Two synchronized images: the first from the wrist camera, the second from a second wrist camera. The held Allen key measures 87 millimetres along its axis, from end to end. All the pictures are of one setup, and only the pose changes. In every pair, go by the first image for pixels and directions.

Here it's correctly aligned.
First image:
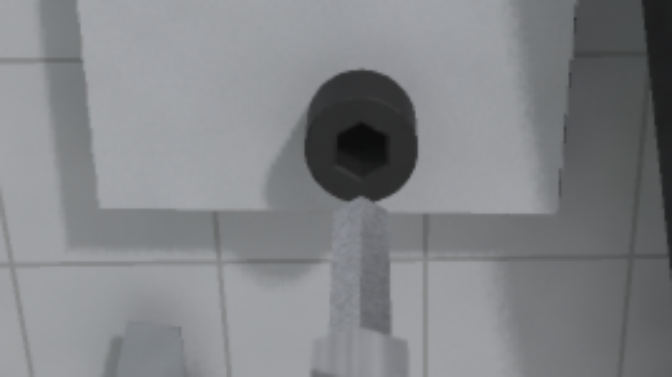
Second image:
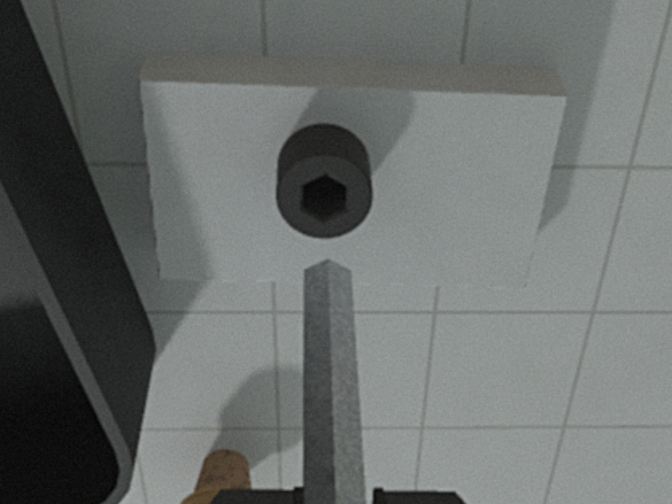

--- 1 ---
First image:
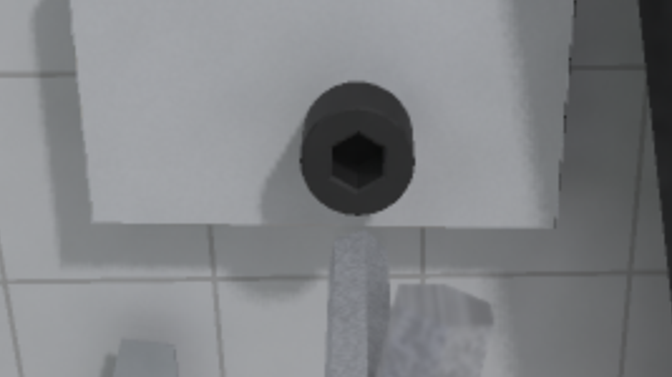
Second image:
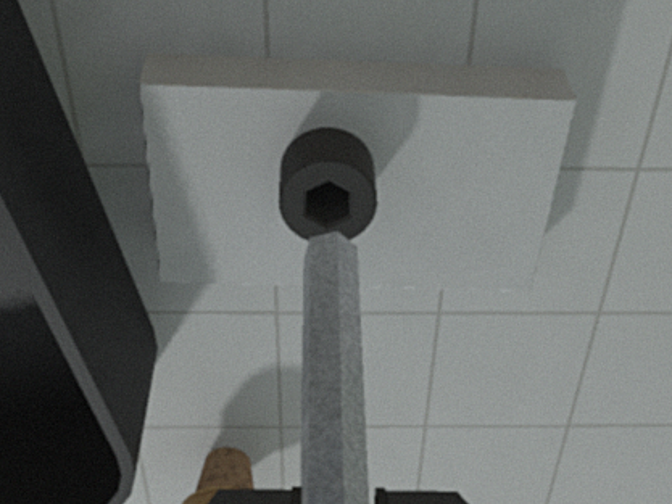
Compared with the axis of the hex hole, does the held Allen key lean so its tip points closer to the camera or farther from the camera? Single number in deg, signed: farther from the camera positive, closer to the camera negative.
3.9

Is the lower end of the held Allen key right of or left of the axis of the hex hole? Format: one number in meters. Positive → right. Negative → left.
0.0002
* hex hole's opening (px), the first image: (357, 163)
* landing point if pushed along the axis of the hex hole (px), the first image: (358, 196)
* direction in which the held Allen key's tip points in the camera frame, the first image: [-0.03, -0.51, 0.86]

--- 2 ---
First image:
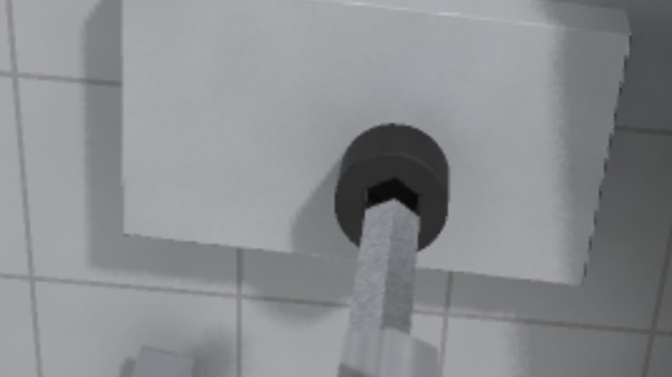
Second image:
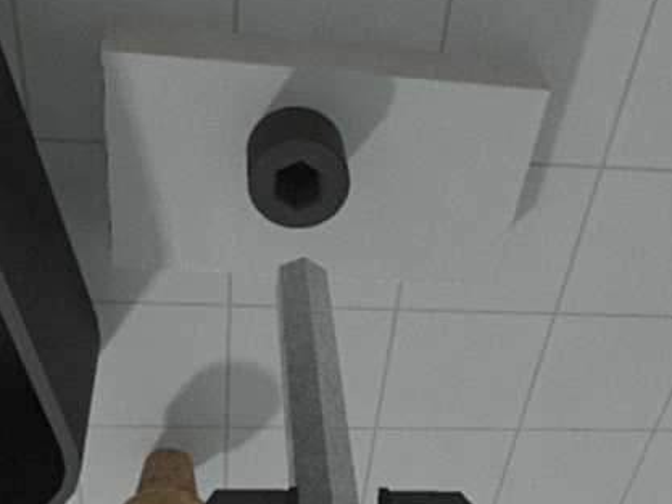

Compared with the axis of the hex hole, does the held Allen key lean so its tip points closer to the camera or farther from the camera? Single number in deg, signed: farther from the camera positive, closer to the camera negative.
0.0

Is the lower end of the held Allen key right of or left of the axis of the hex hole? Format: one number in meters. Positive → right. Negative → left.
0.0002
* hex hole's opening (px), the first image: (391, 206)
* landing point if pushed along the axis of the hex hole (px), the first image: (396, 172)
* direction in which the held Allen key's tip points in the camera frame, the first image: [0.04, -0.58, 0.81]

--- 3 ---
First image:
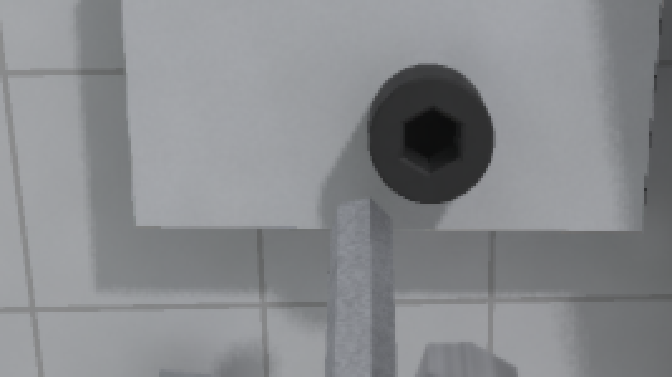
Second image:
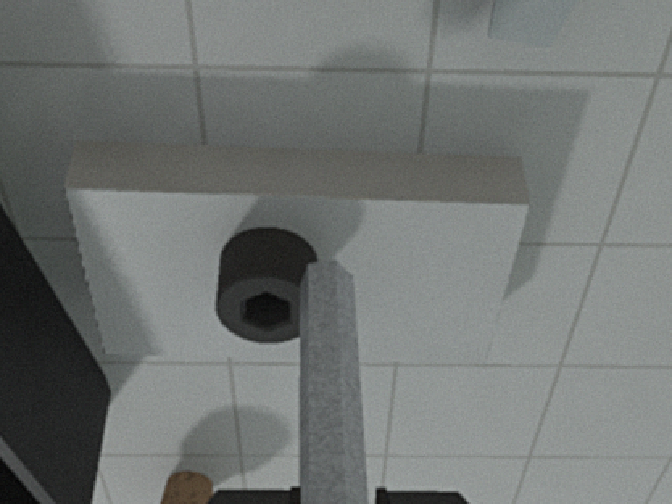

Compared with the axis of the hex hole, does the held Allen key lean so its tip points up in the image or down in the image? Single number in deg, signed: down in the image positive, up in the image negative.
-10.9

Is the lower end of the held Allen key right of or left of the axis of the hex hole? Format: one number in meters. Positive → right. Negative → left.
-0.0092
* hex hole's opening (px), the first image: (431, 141)
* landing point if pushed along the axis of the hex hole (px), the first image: (361, 218)
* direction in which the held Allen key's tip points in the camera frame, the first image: [-0.02, -0.59, 0.81]
